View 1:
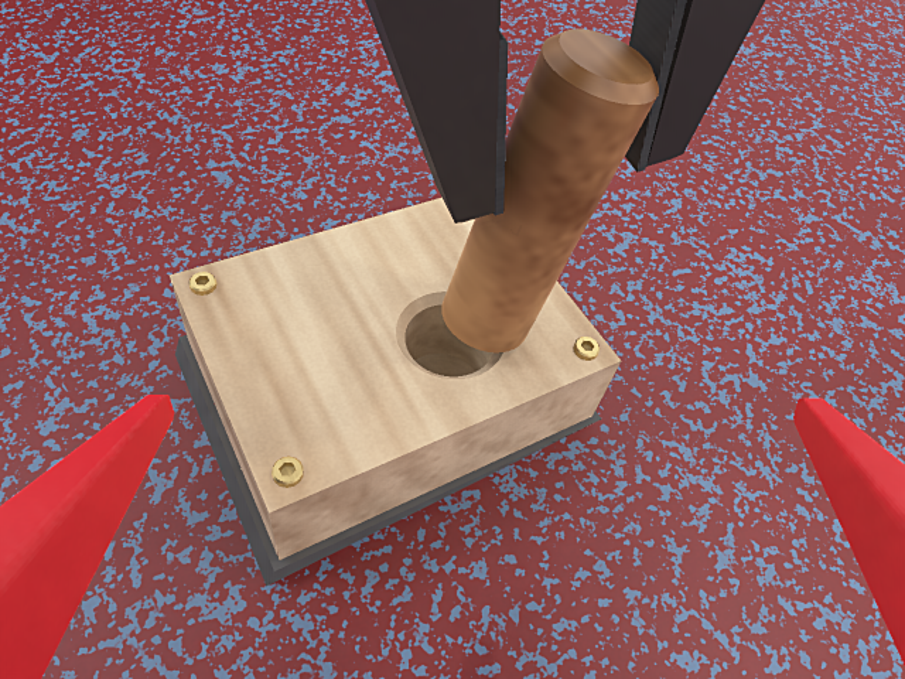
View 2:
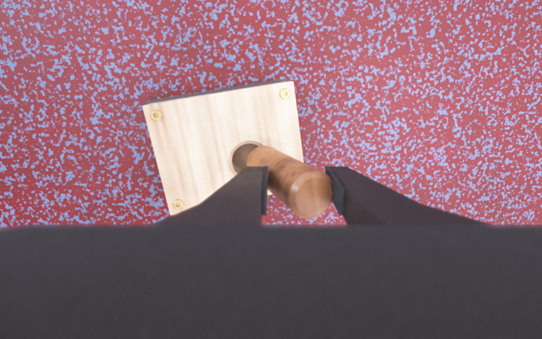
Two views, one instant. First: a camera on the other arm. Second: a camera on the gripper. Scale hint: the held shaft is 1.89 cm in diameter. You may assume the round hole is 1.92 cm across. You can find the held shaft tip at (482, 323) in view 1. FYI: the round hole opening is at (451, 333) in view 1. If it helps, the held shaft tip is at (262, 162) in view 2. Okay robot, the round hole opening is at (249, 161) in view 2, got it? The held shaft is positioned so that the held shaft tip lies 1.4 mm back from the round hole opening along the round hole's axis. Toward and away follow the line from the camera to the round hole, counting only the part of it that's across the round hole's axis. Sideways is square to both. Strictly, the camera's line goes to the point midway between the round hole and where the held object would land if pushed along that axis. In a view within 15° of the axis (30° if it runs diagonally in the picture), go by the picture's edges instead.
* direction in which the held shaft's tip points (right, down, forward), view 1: [-0.27, 0.64, 0.72]
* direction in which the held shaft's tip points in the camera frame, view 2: [-0.34, -0.23, 0.91]
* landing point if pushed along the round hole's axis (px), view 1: (481, 327)
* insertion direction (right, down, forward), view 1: [-0.12, 0.60, 0.79]
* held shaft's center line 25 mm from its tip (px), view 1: (523, 235)
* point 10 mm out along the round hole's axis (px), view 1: (457, 302)
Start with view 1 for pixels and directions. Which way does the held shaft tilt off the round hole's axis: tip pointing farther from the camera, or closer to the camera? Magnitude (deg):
5° closer
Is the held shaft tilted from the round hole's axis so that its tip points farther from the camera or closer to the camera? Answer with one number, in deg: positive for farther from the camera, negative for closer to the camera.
-5
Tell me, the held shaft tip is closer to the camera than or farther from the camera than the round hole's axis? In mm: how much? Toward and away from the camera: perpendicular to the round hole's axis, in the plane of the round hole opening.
3 mm farther
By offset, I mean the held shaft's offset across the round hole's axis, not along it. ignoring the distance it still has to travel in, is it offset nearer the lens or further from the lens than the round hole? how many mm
further from the lens, 3 mm
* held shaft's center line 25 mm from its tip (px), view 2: (279, 173)
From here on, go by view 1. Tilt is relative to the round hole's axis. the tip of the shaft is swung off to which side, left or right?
left
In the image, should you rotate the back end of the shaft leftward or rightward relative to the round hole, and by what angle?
Leftward, 8°
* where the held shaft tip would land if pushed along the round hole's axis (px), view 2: (262, 161)
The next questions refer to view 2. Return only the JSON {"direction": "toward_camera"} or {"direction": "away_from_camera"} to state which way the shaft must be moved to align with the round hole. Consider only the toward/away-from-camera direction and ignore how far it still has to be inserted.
{"direction": "toward_camera"}
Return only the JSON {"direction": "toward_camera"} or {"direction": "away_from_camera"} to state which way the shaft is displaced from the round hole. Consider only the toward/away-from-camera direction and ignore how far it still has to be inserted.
{"direction": "away_from_camera"}
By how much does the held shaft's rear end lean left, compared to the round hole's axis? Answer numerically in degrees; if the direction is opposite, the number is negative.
-9
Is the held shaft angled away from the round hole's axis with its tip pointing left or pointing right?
left
